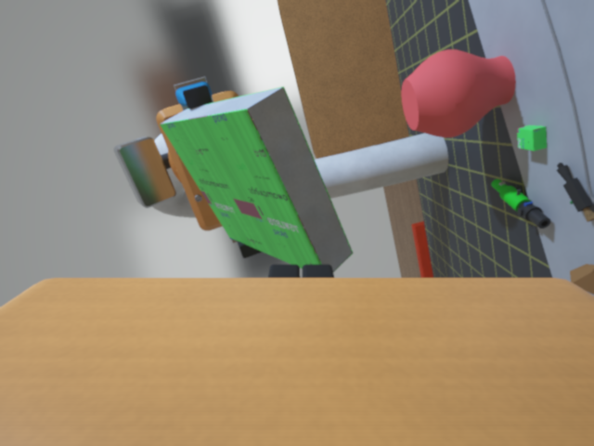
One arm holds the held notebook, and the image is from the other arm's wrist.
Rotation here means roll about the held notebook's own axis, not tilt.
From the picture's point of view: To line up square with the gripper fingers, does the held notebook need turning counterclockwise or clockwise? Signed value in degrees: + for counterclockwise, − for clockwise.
-11
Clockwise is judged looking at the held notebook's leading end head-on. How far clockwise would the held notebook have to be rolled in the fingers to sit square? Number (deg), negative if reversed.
11
